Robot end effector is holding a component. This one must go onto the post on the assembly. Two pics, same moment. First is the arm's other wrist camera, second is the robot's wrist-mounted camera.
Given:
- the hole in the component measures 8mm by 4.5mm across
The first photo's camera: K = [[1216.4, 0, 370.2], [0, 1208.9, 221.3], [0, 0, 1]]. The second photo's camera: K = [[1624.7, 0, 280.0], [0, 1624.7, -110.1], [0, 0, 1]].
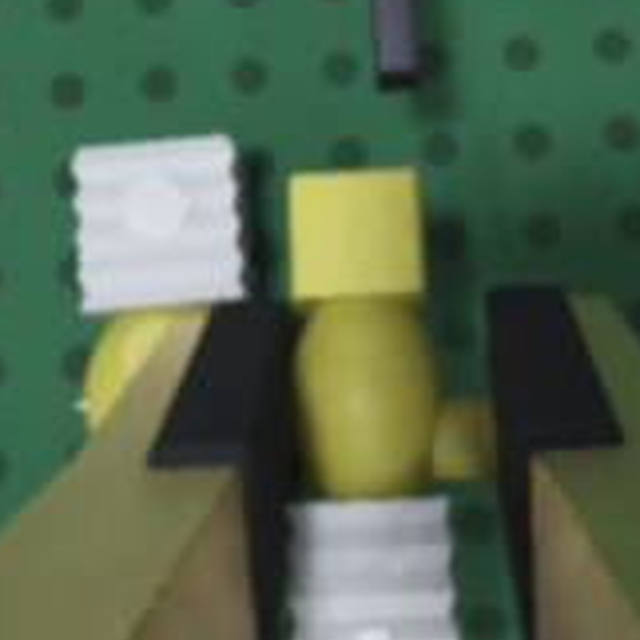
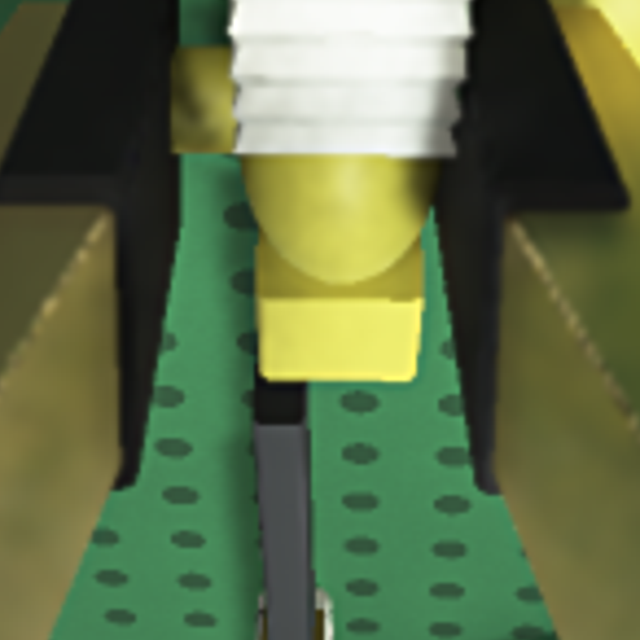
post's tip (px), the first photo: (398, 81)
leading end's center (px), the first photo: (358, 191)
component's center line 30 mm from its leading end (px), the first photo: (373, 534)
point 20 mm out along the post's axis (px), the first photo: (415, 300)
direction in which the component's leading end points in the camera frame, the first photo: [-0.05, -0.97, 0.23]
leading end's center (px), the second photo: (336, 290)
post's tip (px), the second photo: (279, 380)
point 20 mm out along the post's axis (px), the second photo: (271, 216)
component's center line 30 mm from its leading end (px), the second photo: (345, 20)
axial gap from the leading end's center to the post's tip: 0.96 cm
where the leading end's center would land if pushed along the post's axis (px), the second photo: (337, 365)
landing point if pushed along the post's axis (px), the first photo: (350, 89)

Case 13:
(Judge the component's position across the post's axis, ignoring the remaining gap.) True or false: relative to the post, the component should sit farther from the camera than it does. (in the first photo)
False

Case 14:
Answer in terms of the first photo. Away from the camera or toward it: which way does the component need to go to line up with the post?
toward

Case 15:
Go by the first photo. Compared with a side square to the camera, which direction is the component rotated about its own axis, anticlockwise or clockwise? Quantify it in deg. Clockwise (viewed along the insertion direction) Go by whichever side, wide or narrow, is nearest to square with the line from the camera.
anticlockwise, 2.7°

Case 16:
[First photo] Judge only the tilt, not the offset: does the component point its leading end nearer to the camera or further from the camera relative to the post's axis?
further

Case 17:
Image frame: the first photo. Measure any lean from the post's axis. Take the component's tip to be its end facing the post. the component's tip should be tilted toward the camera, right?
yes

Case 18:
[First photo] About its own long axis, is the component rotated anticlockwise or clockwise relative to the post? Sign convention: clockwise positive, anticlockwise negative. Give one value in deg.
-2.2

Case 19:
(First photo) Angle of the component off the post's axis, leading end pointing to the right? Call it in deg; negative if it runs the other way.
1.4

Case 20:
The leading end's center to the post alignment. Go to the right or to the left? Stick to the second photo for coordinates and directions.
left

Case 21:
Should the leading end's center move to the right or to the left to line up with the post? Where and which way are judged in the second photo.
left
